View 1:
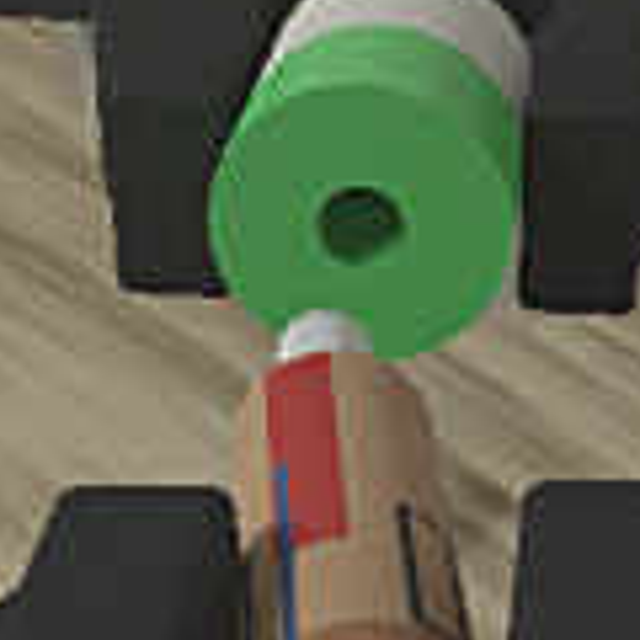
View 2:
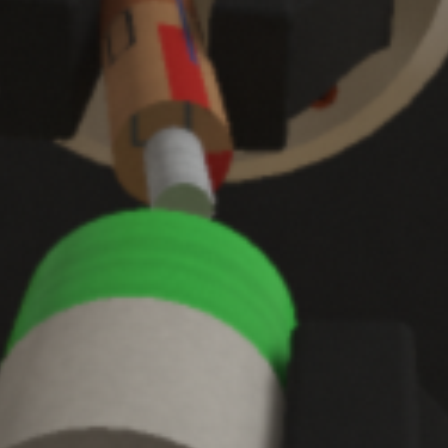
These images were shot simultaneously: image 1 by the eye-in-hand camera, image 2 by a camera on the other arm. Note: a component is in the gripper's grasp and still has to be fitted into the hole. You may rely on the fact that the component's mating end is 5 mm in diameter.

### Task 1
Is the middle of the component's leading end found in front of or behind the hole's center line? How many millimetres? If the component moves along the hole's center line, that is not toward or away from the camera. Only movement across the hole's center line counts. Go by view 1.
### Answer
In front, 0.2 mm

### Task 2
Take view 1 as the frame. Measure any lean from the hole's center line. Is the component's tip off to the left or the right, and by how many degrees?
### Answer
The left, 10°

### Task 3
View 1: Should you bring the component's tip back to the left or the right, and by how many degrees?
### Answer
The right, 10°

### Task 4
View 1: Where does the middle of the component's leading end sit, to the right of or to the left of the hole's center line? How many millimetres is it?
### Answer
0.0 mm
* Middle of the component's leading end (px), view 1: (324, 349)
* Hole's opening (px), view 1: (361, 227)
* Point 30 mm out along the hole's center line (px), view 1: (286, 471)
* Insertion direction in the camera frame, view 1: [0.03, -0.40, 0.92]
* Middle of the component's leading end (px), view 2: (183, 209)
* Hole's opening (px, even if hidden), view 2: (159, 329)
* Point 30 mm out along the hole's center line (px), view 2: (199, 140)
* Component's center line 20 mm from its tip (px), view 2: (164, 106)
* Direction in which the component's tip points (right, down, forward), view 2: [0.17, 0.41, -0.90]
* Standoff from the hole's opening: 17.1 mm
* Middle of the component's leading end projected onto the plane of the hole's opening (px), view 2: (158, 326)
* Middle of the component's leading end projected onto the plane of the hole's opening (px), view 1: (362, 223)

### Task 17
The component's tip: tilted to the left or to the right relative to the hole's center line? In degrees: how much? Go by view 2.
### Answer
Right, 10°
